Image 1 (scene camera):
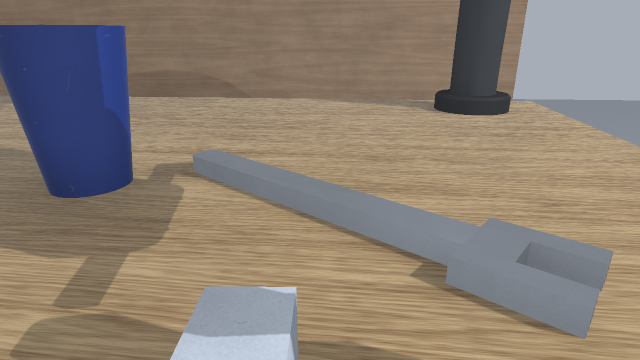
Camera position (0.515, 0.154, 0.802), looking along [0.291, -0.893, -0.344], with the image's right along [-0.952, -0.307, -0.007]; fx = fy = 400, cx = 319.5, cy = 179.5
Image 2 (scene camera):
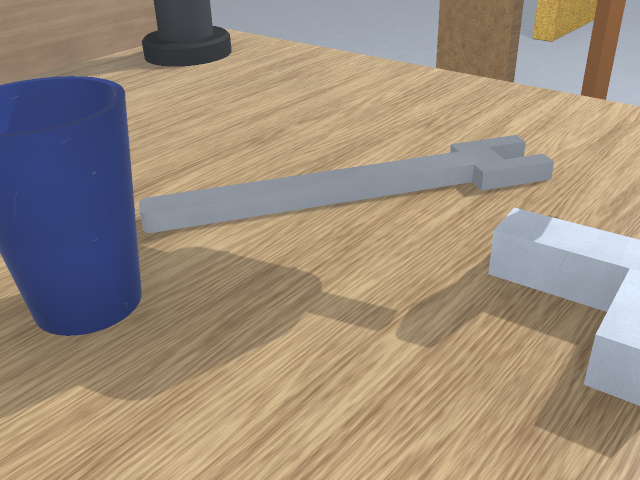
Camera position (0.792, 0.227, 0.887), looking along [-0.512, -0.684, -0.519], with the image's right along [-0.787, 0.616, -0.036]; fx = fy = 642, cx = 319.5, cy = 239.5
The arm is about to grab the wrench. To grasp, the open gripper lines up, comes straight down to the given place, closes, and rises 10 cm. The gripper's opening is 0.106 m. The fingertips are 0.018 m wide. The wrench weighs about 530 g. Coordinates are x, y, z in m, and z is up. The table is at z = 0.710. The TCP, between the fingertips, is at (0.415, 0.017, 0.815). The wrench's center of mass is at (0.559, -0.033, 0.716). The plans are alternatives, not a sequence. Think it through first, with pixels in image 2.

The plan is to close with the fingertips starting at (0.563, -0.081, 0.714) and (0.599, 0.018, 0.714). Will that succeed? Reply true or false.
Open fingertips: (314, 161) and (376, 240)
Their height above the table: 0.004 m
Way in: clear.
The fingers overlap it by 0.008 m from their tips.
Width at the pads: 0.020 m
Once gripped, the pads press on it head-on.
Weight: about 530 g
Center of mass: (367, 181), 0.019 m horizontally from the middle of where it's gripped
The pads can hold that.
Answer: true

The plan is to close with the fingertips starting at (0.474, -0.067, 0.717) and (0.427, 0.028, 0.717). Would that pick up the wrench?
Open fingertips: (425, 128) and (585, 149)
Their height above the table: 0.007 m
Way in: clear.
The fingers overlap it by 0.005 m from their tips.
They meet a corner or a slope.
That's too steep for friction to hold.
Answer: No

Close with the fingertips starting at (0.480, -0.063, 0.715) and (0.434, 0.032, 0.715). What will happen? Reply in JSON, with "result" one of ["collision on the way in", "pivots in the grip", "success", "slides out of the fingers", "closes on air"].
Open fingertips: (423, 134) and (584, 156)
Their height above the table: 0.005 m
Way in: clear.
The fingers overlap it by 0.007 m from their tips.
Width at the pads: 0.022 m
Once gripped, the pads press on it about 20° from head-on.
Weight: about 530 g
Center of mass: (367, 181), 0.106 m horizontally from the middle of where it's gripped
That's more twist than the pads can resist.
Answer: {"result": "pivots in the grip"}

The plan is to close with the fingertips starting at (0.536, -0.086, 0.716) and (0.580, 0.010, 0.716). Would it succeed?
Open fingertips: (340, 146) and (392, 219)
Their height above the table: 0.006 m
Way in: clear.
The fingers overlap it by 0.006 m from their tips.
Width at the pads: 0.020 m
Once gripped, the pads press on it head-on.
Weight: about 530 g
Center of mass: (367, 181), 0.001 m horizontally from the middle of where it's gripped
The pads can hold that.
Answer: Yes

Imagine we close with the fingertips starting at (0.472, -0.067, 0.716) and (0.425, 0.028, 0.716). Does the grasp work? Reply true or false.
Open fingertips: (428, 129) and (587, 150)
Their height above the table: 0.006 m
Way in: clear.
The fingers overlap it by 0.006 m from their tips.
They only catch its edge, so the first finger pushes it aside.
Answer: false

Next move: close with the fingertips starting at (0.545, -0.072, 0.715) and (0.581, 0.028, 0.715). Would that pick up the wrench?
Open fingertips: (344, 156) and (413, 233)
Their height above the table: 0.005 m
Way in: clear.
The fingers overlap it by 0.007 m from their tips.
Width at the pads: 0.020 m
Once gripped, the pads press on it head-on.
Weight: about 530 g
Center of mass: (367, 181), 0.001 m horizontally from the middle of where it's gripped
The pads can hold that.
Answer: Yes.
